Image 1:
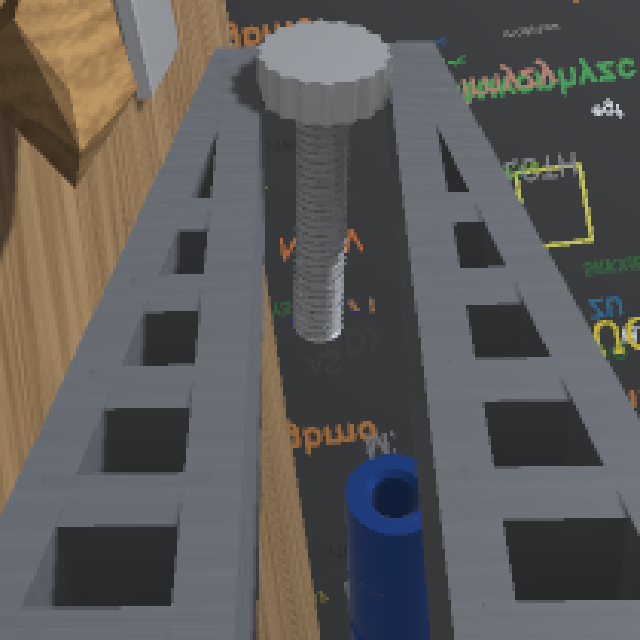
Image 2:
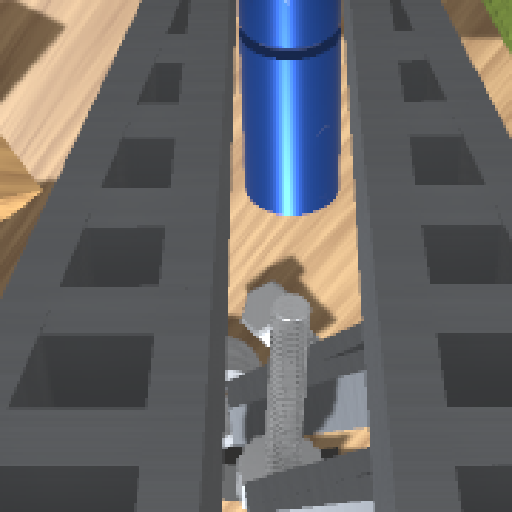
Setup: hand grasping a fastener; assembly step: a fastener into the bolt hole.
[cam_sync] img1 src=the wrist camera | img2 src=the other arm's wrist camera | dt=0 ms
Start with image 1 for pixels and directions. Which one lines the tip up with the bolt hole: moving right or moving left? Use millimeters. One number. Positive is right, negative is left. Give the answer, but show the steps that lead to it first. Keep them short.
Tip at (318, 327), bolt hole at (394, 493)
Gap along the axis ≈ 26.0 mm
Pushed straight in, it lands at (326, 503)
Its miss has a component of 68.5 px left
Scale that way ≈ 9.15 px/mm
Offset = 68.5 / 9.15 = 7.5 mm
So: 7.5

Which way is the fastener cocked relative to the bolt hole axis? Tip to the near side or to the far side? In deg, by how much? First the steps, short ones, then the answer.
Tip at (318, 327)
30 mm back along its center line: (324, 63)
If it were straight, that would be at (307, 76)
The difference has a component of 13.7 px to the far side
At about 6.22 px/mm, that's 13.7 / 6.22 = 2.2 mm
Its rear end leans asin(2.2 / 30) = 4° that way, so its tip points to the near side
So: 4° to the near side

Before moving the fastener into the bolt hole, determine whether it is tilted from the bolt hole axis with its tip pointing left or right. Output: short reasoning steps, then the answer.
Tip at (318, 327)
30 mm back along its center line: (324, 63)
If it were straight, that would be at (307, 76)
The difference has a component of 16.1 px right
At about 11.23 px/mm, that's 16.1 / 11.23 = 1.4 mm
Its rear end leans asin(1.4 / 30) = 3° that way, so its tip points left
So: left

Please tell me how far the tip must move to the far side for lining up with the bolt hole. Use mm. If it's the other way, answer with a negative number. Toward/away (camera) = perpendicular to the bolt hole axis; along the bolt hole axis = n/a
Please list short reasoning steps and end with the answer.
Image 1: tip at (318, 327), bolt hole at (394, 493)
Image 2: tip at (291, 306), bolt hole at (292, 182)
Let g be the gap along the axis, d the offset away from image 1's camera, and s the offset to the right in image 1
s ≈ -7.5 mm
In image 1 it looks 15.1 mm out along the axis: 0.63 g + 0.78 d + 0.03 s = 15.1
In image 2 it looks -0.3 mm across the axis (right is positive): -0.98 d + 0.21 s = -0.3
Solving: g = 25.9 mm, d = -1.3 mm
So: 1.3
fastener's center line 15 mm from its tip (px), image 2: (286, 397)
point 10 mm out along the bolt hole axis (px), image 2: (293, 251)
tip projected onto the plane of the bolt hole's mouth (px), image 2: (288, 139)
